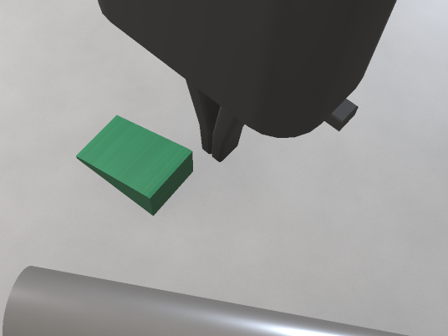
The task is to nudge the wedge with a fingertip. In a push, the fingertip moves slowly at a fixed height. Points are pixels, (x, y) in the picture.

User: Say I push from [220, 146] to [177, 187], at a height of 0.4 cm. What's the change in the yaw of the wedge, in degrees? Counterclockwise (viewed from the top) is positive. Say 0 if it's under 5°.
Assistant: -29
